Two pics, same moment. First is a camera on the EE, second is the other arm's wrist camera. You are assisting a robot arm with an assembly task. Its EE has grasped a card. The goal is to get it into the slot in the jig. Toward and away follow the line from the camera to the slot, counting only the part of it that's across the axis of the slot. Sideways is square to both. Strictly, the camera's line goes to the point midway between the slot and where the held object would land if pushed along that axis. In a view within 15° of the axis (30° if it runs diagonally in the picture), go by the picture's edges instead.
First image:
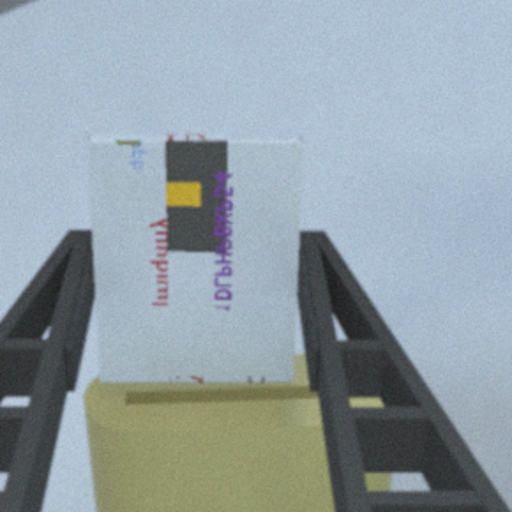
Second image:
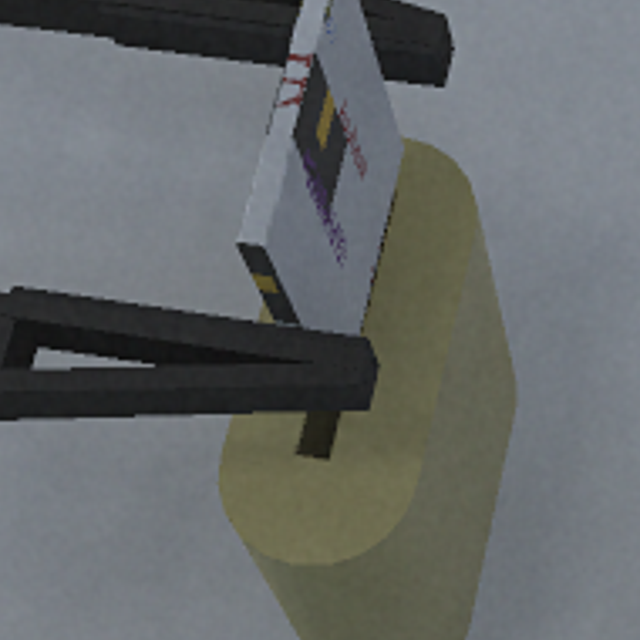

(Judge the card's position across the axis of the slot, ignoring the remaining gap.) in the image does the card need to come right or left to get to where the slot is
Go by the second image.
left

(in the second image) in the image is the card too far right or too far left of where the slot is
too far right

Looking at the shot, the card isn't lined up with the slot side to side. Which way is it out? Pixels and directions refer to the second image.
Right

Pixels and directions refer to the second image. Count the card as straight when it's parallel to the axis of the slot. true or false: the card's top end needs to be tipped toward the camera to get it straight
false

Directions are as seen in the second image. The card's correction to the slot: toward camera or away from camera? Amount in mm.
Toward camera, 2.5 mm.
